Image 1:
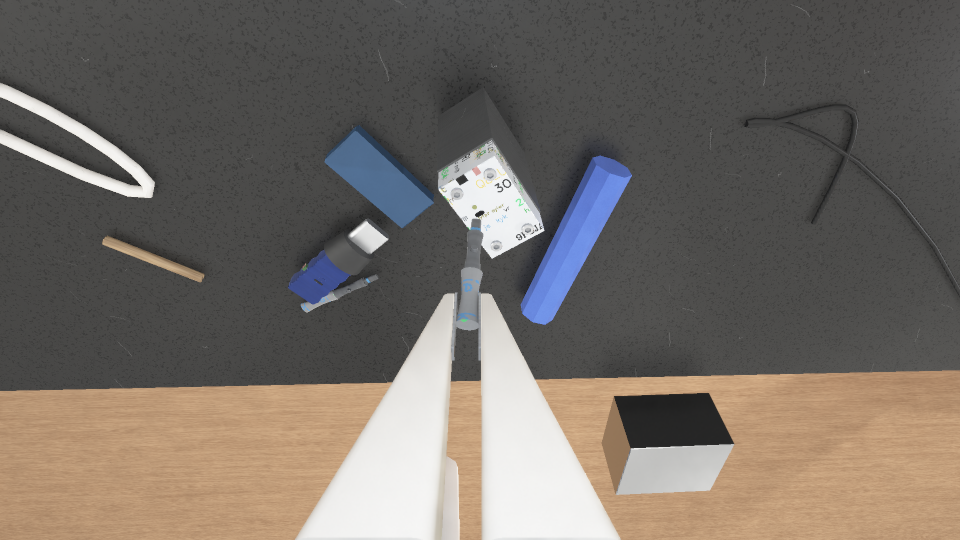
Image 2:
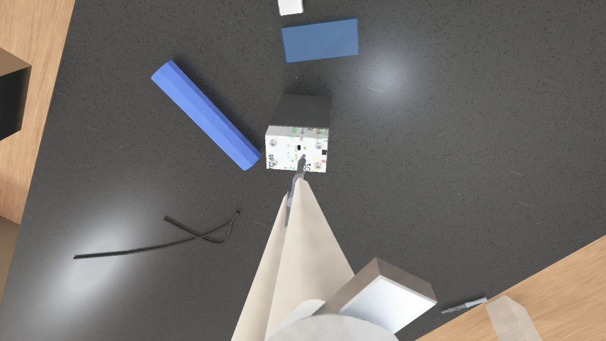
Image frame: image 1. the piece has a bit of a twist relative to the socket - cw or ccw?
cw
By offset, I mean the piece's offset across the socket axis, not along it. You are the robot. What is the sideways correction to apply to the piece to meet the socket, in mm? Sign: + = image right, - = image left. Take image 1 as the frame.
+2 mm
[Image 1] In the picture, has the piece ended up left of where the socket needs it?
Yes
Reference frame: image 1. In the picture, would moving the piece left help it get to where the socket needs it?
No
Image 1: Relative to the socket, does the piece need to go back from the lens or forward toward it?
Back from the lens, 4 mm.
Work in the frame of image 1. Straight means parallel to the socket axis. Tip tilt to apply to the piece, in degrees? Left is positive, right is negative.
+6°
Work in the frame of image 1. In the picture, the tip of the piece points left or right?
right
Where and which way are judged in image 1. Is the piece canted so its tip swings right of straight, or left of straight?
Right
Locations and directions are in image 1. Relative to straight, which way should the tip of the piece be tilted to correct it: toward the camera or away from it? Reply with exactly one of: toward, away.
away
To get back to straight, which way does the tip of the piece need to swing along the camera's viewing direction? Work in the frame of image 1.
Away from the camera
